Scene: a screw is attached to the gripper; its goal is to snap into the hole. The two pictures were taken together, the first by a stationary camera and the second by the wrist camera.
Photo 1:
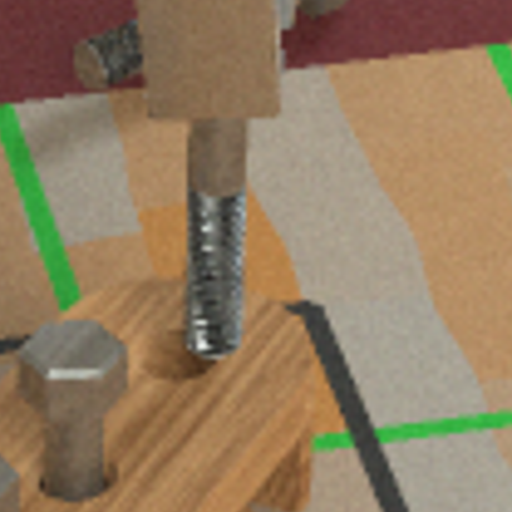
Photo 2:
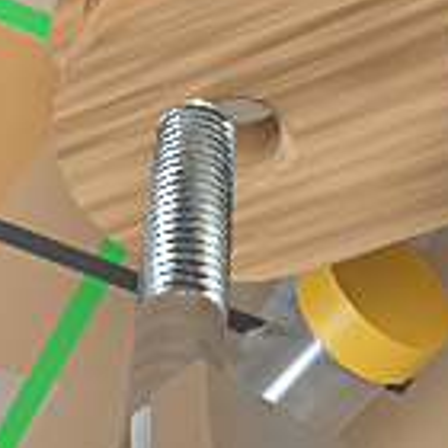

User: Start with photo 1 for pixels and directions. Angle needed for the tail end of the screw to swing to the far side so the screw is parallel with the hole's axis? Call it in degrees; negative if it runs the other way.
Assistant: 1

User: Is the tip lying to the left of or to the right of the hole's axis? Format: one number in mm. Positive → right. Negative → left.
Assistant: 3.9

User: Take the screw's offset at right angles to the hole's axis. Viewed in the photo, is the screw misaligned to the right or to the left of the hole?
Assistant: Right

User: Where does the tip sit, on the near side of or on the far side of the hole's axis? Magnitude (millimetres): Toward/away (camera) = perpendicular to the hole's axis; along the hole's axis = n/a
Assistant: Near side, 0.1 mm

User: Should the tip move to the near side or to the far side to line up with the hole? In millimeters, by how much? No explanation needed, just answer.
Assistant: Far side, 0.1 mm
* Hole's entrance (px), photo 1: [174, 355]
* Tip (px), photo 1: [213, 343]
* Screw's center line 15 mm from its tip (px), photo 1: [216, 216]
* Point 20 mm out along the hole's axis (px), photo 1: [176, 184]
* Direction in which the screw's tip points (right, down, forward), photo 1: [0.03, 0.69, 0.73]
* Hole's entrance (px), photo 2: [238, 143]
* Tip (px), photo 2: [196, 129]
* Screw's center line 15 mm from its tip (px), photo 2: [184, 277]
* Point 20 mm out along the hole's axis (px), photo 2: [228, 349]
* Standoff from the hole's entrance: 1.6 mm
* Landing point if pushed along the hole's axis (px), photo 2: [197, 115]
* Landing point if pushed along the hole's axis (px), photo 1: [212, 356]
